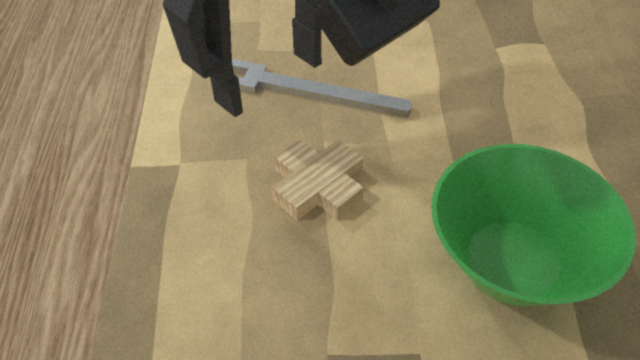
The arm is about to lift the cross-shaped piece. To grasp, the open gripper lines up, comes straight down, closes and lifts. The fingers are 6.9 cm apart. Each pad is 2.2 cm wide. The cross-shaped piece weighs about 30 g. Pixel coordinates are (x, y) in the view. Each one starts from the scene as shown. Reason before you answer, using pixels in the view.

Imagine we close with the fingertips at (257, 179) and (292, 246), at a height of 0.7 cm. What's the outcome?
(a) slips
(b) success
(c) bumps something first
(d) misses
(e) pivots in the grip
Way in: clear.
The fingers overlap it by 0.9 cm from their tips.
They meet a corner or a slope.
That's too steep for friction to hold.
Answer: a

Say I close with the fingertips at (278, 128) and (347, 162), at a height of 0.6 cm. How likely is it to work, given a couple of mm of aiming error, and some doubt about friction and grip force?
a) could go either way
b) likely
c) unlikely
Way in: a finger hits the cross-shaped piece at (340, 164).
Answer: c

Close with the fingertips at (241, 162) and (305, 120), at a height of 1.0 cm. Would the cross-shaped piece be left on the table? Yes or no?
Way in: clear.
Between the pads: nothing. They close 0.6 cm to the side of it.
Answer: Yes

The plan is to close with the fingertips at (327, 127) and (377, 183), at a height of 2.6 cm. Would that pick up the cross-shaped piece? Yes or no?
Way in: clear.
Between the pads: nothing. They close 1.1 cm short of it.
Answer: No
